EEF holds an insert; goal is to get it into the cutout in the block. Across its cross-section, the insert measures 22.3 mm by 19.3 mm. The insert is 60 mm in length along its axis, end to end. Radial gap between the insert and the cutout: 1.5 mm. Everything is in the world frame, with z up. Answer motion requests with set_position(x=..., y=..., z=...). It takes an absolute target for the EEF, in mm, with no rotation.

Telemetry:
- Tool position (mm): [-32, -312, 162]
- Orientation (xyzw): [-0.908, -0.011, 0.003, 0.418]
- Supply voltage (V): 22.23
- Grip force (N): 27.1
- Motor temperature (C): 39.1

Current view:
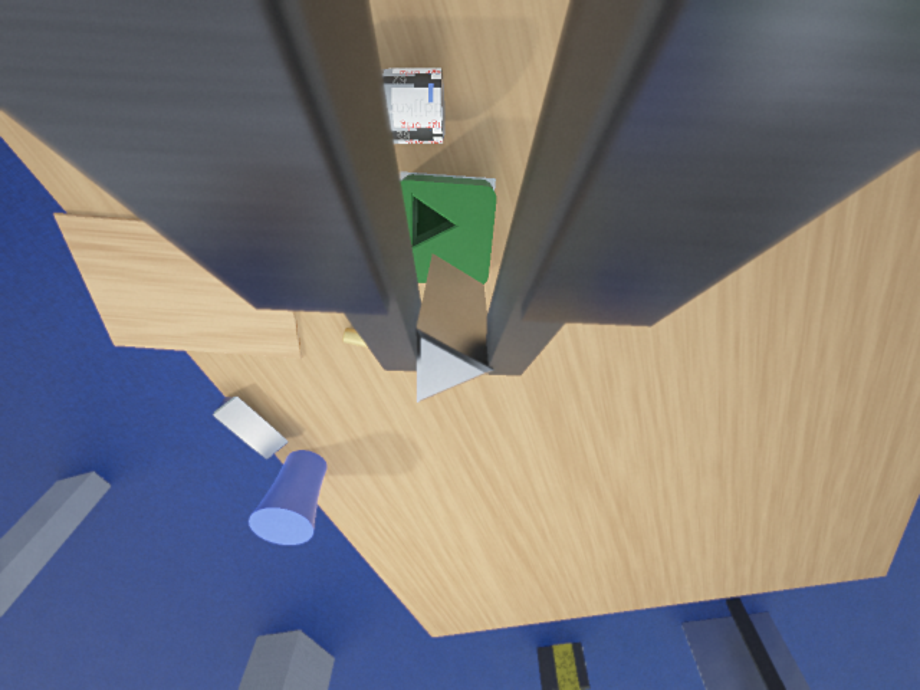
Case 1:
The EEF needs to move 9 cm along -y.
set_position(x=-32, y=-402, z=162)
